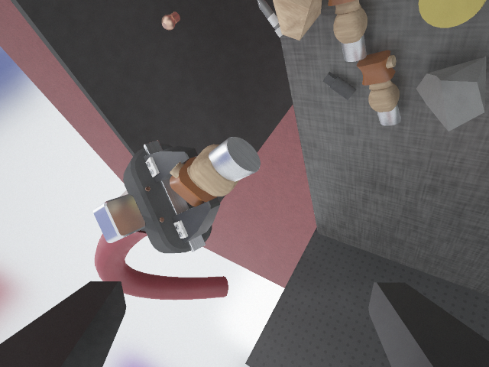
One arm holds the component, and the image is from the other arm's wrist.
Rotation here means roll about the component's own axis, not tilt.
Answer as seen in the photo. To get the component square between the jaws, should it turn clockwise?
yes
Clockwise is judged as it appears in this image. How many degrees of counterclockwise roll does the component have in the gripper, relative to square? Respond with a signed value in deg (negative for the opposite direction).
+26
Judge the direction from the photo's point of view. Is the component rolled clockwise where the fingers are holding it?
no
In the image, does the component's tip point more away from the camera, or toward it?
toward
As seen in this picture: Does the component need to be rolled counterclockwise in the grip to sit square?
no
